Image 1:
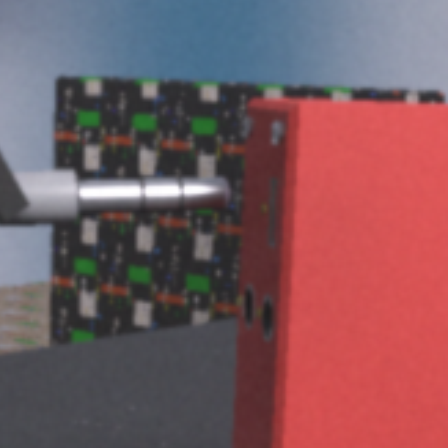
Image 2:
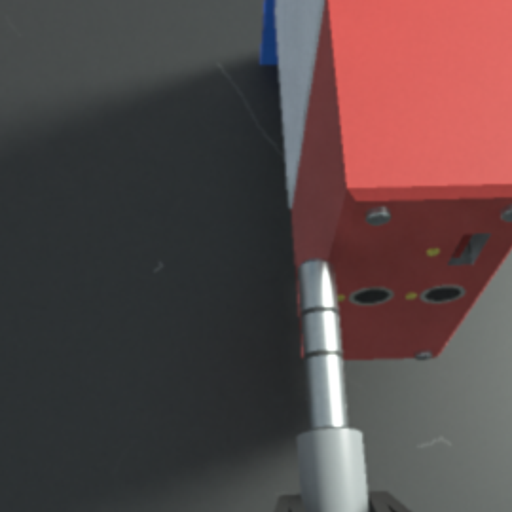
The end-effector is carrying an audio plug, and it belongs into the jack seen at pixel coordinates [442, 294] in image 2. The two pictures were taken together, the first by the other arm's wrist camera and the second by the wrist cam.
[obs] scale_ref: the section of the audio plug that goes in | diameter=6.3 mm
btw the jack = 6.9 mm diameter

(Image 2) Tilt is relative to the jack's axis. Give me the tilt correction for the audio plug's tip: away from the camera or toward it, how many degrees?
Away from the camera, 2°

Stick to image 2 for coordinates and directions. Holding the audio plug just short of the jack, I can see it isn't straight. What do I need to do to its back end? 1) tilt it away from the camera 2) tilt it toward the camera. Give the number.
2

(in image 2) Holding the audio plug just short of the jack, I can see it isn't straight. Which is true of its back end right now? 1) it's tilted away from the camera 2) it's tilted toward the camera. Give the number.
1

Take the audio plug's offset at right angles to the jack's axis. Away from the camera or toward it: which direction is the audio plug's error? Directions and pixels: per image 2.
Toward the camera.

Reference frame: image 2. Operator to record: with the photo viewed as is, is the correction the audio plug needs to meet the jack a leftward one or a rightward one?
Rightward
